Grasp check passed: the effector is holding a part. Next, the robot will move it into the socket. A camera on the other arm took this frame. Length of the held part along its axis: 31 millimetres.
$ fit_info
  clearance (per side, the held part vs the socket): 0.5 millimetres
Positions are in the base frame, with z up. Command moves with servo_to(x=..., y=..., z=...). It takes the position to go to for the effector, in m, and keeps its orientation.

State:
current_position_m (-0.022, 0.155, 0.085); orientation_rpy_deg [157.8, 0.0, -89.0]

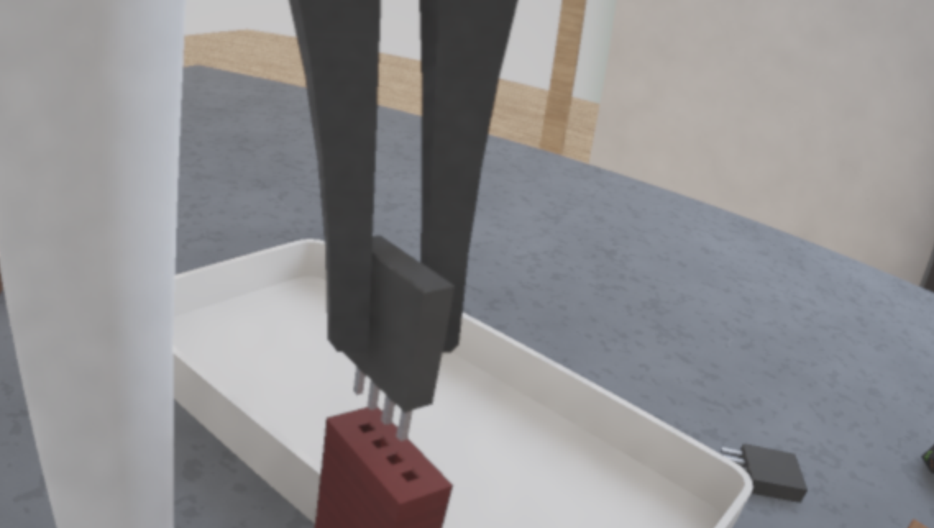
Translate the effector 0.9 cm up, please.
servo_to(x=-0.022, y=0.155, z=0.094)
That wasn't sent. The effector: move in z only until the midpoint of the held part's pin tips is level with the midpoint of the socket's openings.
servo_to(x=-0.022, y=0.155, z=0.080)
